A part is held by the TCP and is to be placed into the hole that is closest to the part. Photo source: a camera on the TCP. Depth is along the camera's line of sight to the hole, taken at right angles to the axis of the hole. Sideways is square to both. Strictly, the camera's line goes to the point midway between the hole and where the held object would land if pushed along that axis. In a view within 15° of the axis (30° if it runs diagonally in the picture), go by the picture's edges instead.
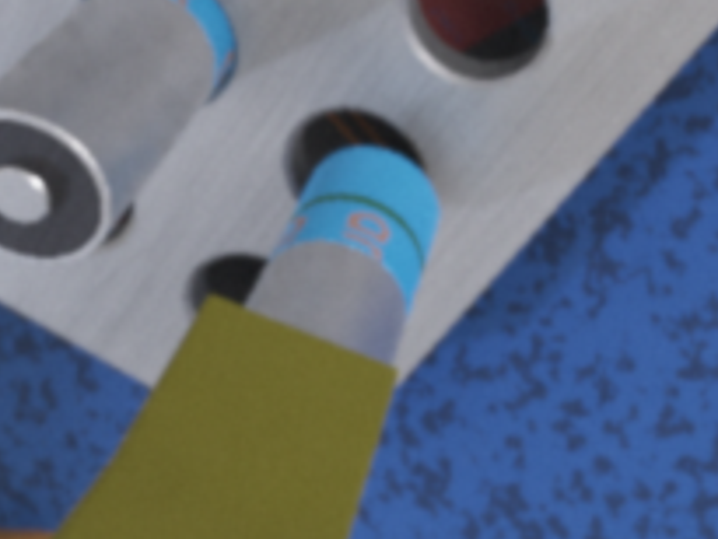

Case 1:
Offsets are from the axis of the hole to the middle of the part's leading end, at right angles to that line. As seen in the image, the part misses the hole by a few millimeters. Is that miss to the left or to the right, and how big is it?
To the right, 4.1 mm

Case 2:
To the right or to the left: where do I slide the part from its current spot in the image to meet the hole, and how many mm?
To the left, 4.1 mm

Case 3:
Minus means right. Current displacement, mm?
-4.1 mm
